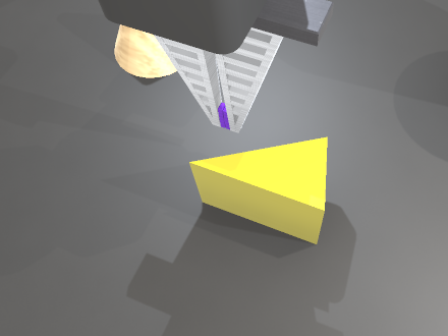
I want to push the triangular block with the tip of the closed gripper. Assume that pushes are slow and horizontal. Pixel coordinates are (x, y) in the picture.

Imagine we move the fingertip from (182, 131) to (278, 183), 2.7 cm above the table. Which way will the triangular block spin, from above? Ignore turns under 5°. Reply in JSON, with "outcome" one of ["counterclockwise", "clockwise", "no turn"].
{"outcome": "counterclockwise"}
